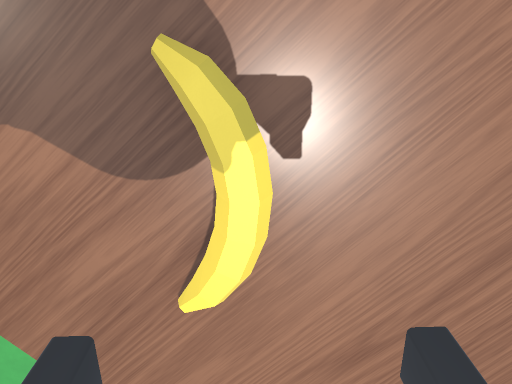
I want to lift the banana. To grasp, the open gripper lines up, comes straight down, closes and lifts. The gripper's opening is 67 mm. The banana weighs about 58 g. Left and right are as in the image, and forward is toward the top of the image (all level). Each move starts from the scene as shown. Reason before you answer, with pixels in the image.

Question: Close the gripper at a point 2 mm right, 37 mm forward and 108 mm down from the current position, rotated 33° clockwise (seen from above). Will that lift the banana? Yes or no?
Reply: Open fingertips: (187, 72) and (313, 152)
Their height above the table: 15 mm
Way in: a finger hits the banana at (178, 83).
Answer: No

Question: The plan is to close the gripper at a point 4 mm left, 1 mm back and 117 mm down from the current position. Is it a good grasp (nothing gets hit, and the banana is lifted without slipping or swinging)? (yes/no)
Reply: Open fingertips: (174, 186) and (306, 184)
Their height above the table: 6 mm
Way in: clear.
The fingers overlap it by 18 mm from their tips.
Width at the pads: 28 mm
Once gripped, the pads press on it head-on.
Weight: about 58 g
Center of mass: (226, 193), 9 mm horizontally from the middle of where it's gripped
The pads can hold that.
Answer: yes
